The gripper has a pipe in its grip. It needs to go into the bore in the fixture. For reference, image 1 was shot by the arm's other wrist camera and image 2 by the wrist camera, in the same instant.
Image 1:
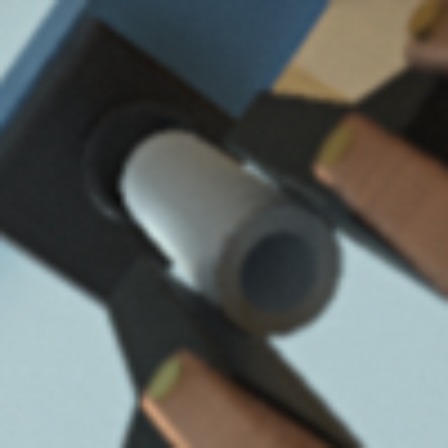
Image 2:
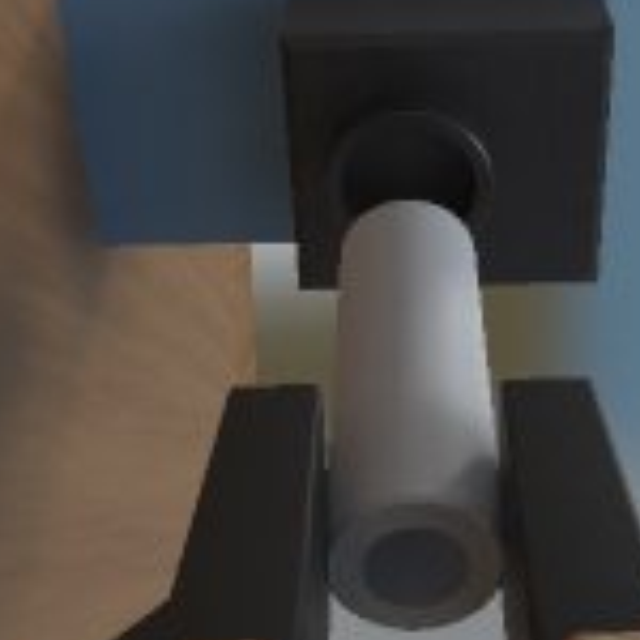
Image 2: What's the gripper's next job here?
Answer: It's lined up and straight, so guide it straight in.
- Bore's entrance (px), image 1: x=146, y=163
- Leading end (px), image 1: x=172, y=182
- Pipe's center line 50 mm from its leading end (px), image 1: x=263, y=259
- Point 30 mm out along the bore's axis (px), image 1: x=184, y=195
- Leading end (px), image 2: x=407, y=259
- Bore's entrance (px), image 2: x=408, y=189
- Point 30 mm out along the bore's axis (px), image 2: x=412, y=303
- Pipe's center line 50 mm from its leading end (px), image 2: x=414, y=523
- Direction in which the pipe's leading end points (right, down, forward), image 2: [-0.02, -0.54, 0.84]
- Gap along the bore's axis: 19.8 mm
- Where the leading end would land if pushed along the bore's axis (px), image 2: x=406, y=187
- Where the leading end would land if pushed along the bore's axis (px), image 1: x=148, y=162
